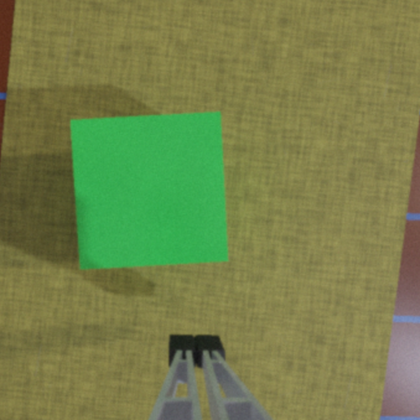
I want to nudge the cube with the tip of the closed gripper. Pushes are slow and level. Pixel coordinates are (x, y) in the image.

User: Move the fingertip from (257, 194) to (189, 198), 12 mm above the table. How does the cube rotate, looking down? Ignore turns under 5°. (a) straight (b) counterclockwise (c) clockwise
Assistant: a
